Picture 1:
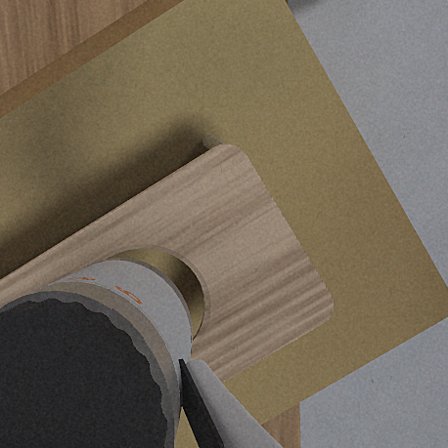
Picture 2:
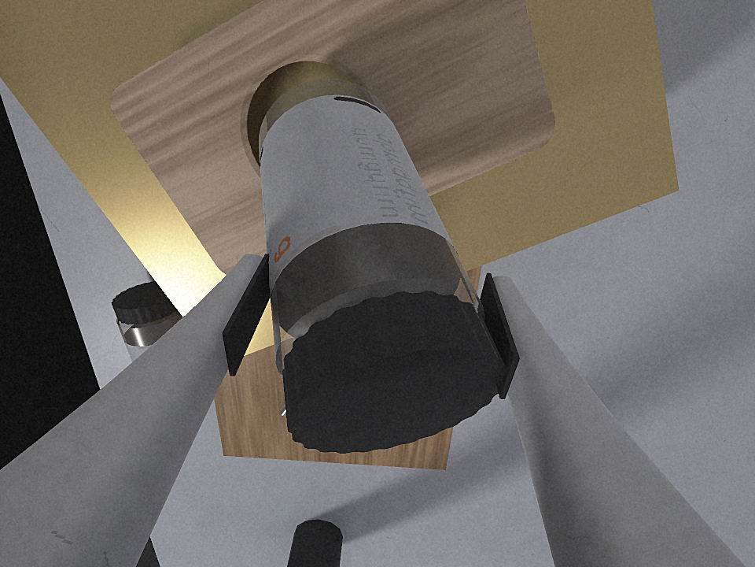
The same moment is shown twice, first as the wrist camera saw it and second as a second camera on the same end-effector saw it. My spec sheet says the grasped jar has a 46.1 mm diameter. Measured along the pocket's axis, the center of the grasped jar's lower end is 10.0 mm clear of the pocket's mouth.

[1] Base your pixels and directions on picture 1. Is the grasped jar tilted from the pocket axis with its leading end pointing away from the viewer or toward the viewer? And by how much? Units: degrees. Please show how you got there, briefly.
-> Leading end at (125, 325)
50 mm back along its center line: (94, 365)
If it were straight, that would be at (156, 441)
The difference has a component of 73.0 px toward the viewer
At about 3.47 px/mm, that's 73.0 / 3.47 = 21.0 mm
Its back end leans asin(21.0 / 50) = 25° that way, so its leading end points away from the viewer
Answer: away, 25°

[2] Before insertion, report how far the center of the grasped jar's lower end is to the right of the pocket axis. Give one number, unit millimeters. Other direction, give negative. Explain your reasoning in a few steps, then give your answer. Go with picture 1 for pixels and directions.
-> Leading end at (125, 325), pocket at (141, 310)
Gap along the axis ≈ 10.0 mm
Pushed straight in, it lands at (121, 309)
Its miss has a component of 18.8 px to the left
Scale that way ≈ 2.69 px/mm
Offset = 18.8 / 2.69 = 7.0 mm
Answer: -7.0

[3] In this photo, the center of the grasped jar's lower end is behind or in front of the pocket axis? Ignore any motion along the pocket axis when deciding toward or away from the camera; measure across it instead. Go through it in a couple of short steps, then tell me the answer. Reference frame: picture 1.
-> Picture 1: leading end at (125, 325), pocket at (141, 310)
Picture 2: leading end at (327, 144), pocket at (311, 135)
Let g be the gap along the axis, d the offset away from picture 1's camera, and s the offset to the right in picture 1
s ≈ -7.0 mm
In picture 1 it looks 3.0 mm out along the axis: 0.54 g + 0.84 d + 0.03 s = 3.0
In picture 2 it looks 5.4 mm across the axis (down is positive): -0.91 d - 0.42 s = 5.4
Solving: g = 10.1 mm, d = -2.7 mm
Answer: in front

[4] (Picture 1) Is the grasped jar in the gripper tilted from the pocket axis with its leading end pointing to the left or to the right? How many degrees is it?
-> right, 12°
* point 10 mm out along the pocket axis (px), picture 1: (146, 326)
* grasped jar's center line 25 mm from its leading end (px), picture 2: (339, 188)
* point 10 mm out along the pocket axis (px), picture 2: (306, 139)
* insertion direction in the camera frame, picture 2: [0.04, -0.44, 0.90]
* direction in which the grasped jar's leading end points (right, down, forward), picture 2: [-0.23, -0.75, 0.63]
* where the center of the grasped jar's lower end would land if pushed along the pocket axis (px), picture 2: (331, 140)

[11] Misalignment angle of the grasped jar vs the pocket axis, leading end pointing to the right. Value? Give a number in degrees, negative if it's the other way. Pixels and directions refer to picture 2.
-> -15
